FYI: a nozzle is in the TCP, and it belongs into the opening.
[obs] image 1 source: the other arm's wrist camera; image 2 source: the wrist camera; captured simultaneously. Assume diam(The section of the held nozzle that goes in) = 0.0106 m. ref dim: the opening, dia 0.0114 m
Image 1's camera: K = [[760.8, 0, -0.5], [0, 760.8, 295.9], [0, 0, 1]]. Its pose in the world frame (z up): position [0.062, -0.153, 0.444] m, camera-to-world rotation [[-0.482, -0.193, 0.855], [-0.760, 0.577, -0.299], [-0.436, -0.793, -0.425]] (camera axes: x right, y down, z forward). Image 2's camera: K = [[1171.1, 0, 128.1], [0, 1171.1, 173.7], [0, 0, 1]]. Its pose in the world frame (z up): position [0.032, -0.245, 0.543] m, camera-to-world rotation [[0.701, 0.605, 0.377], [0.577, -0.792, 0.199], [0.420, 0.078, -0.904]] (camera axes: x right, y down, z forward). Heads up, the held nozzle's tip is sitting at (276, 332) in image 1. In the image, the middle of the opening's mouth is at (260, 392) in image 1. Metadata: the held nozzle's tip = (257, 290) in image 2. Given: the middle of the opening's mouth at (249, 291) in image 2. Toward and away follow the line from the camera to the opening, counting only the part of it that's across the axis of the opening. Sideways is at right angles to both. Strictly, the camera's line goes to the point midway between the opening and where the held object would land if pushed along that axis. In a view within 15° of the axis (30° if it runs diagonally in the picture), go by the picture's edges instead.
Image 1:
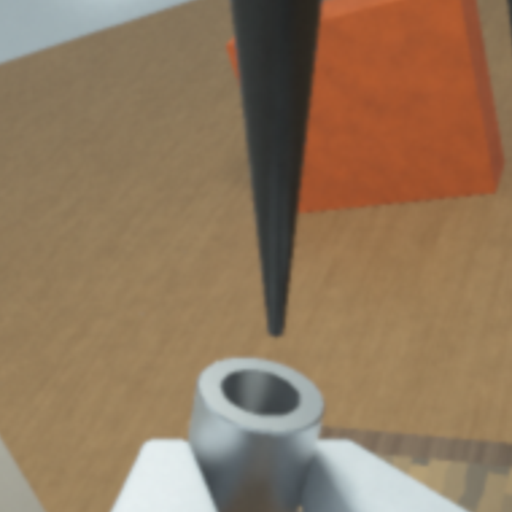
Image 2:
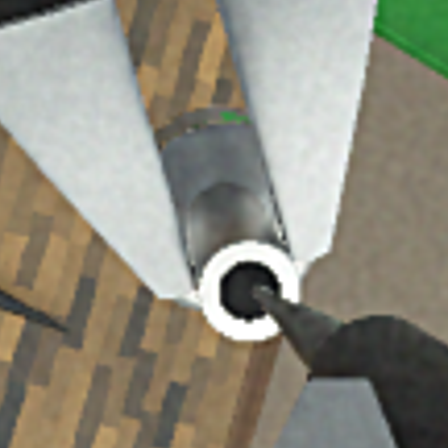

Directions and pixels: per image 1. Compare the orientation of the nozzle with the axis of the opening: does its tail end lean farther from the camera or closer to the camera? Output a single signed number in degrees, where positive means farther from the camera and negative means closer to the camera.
-4.8
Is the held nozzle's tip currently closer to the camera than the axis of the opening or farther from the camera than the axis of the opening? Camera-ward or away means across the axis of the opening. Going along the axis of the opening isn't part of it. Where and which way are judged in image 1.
closer
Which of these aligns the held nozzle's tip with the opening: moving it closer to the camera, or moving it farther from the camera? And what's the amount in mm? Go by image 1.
farther, 3.8 mm
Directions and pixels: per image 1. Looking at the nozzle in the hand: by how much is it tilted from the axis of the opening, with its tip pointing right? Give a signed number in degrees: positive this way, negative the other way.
9.4
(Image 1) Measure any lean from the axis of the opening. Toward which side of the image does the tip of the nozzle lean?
Right
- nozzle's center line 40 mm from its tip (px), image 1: (276, 30)
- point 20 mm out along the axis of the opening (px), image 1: (285, 272)
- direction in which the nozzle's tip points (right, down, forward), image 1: [0.18, 0.84, 0.51]
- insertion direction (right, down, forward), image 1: [0.00, 0.86, 0.50]
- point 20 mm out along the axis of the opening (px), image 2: (261, 327)
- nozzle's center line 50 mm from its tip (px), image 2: (369, 380)
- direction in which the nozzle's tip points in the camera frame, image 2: [-0.16, -0.12, 0.98]
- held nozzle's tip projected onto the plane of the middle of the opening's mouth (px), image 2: (250, 270)
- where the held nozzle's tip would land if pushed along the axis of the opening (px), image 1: (259, 407)
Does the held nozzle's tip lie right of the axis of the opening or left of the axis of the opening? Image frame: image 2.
right
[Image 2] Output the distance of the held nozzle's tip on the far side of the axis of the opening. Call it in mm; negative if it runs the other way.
-3.6
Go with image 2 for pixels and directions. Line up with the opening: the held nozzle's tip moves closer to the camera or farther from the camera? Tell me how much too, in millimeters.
farther, 3.6 mm
